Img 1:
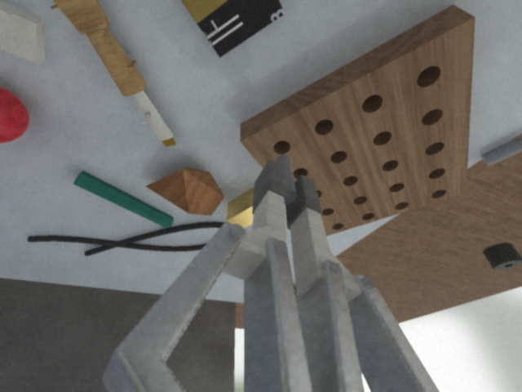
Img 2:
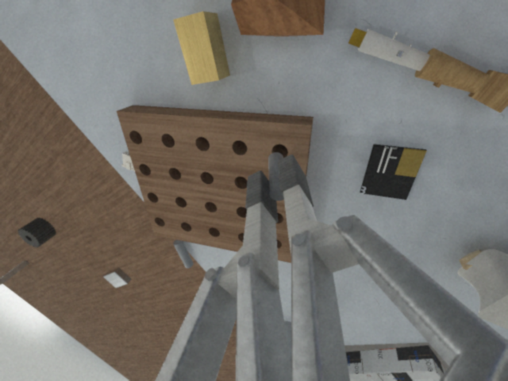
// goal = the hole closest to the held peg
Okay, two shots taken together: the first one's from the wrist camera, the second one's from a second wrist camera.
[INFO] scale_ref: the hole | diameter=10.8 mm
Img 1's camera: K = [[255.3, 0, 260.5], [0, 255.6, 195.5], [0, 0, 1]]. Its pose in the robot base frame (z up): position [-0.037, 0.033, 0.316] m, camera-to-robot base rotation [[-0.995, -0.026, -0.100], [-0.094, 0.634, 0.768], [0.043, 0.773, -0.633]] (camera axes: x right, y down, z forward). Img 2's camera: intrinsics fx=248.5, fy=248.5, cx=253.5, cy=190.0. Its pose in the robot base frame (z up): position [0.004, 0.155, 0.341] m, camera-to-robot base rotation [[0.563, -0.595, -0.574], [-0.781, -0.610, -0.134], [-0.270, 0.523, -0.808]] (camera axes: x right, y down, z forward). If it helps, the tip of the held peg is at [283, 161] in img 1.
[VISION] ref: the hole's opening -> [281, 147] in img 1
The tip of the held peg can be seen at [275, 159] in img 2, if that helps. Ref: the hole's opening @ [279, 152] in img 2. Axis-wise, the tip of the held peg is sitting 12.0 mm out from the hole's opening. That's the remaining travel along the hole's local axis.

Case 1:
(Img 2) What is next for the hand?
Swing the held peg's back end 15 degrees left, pivoting on its leading end. Then slide it straight in.
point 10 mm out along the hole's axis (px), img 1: [283, 158]
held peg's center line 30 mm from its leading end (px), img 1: [286, 190]
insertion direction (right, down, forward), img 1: [-0.04, -0.77, 0.63]
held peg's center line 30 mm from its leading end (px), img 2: [278, 187]
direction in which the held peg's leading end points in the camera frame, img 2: [0.03, -0.60, 0.80]
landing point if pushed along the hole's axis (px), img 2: [279, 151]
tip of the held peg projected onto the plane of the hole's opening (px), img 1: [281, 148]
